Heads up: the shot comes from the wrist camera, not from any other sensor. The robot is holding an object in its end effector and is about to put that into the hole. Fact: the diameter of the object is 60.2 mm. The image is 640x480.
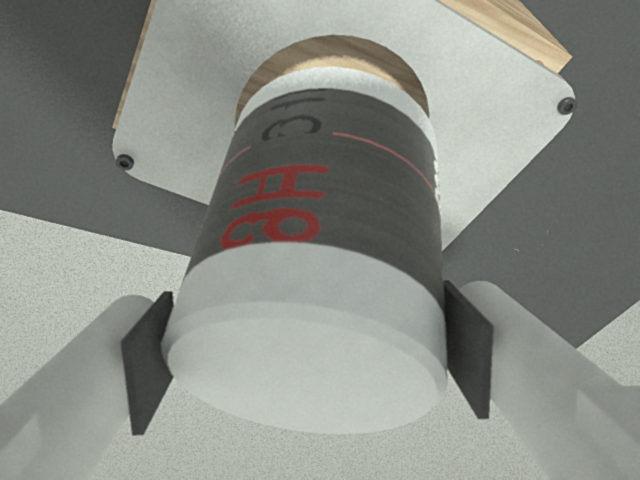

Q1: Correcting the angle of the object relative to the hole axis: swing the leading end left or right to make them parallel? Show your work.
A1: Leading end at (335, 152)
50 mm back along its center line: (314, 290)
If it were straight, that would be at (349, 274)
The difference has a component of 37.2 px left
At about 4.24 px/mm, that's 37.2 / 4.24 = 8.8 mm
Its tail end leans asin(8.8 / 50) = 10° that way, so its leading end points right
Final answer: Left
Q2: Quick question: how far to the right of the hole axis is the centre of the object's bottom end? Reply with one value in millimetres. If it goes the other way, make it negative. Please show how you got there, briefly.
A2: Leading end at (335, 152), hole at (332, 131)
Gap along the axis ≈ 12.6 mm
Pushed straight in, it lands at (332, 130)
Its miss has a component of 0.3 px right
Scale that way ≈ 3.13 px/mm
Offset = 0.3 / 3.13 = 0.1 mm
Final answer: 0.1
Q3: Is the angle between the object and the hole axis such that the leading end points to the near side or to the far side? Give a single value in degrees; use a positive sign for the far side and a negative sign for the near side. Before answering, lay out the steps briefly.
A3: Leading end at (335, 152)
50 mm back along its center line: (314, 290)
If it were straight, that would be at (349, 274)
The difference has a component of 15.2 px to the far side
At about 2.82 px/mm, that's 15.2 / 2.82 = 5.4 mm
Its tail end leans asin(5.4 / 50) = 6° that way, so its leading end points to the near side
Final answer: -6
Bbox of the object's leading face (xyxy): [243, 70, 430, 214]
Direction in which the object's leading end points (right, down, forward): [0.12, -0.77, 0.62]
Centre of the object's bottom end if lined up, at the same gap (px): (335, 153)
